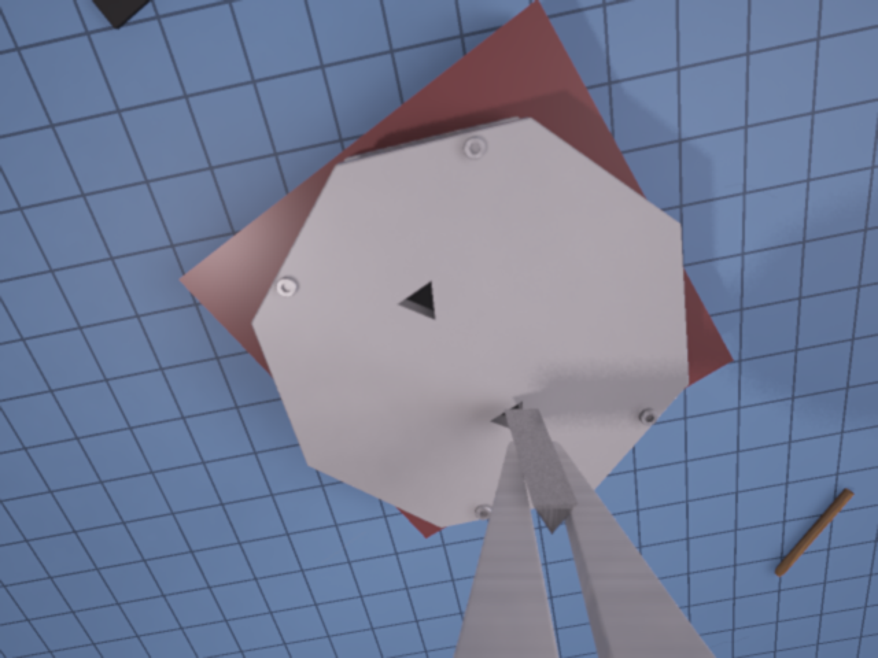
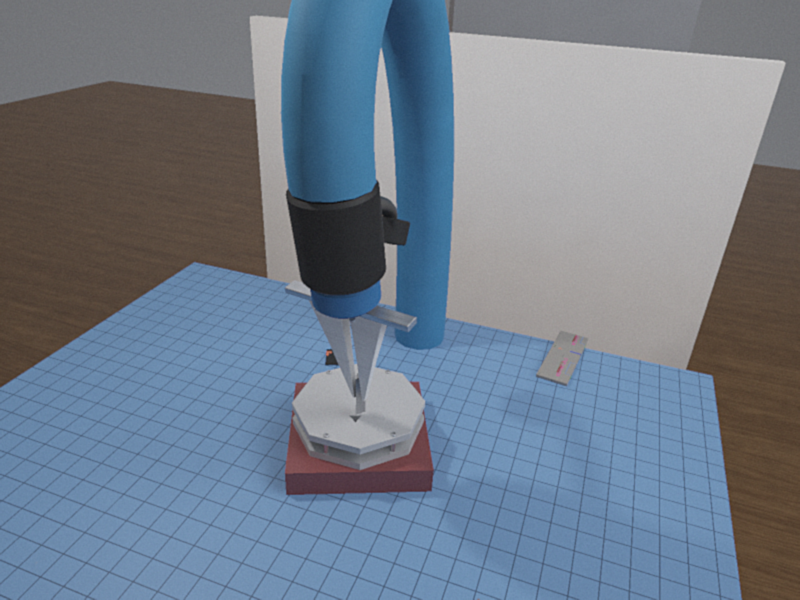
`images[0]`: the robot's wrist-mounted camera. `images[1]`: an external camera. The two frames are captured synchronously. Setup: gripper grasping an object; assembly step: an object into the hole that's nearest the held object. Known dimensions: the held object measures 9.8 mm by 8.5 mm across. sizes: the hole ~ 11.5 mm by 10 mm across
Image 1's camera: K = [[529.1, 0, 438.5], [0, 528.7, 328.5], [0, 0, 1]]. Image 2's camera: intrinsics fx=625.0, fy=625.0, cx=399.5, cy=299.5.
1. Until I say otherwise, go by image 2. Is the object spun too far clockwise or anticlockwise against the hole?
clockwise

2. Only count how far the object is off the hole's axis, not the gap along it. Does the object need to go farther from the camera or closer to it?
Closer to the camera, by 2.5 mm.

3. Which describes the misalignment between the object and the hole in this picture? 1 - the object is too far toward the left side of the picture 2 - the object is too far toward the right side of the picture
2

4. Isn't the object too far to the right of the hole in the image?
Yes
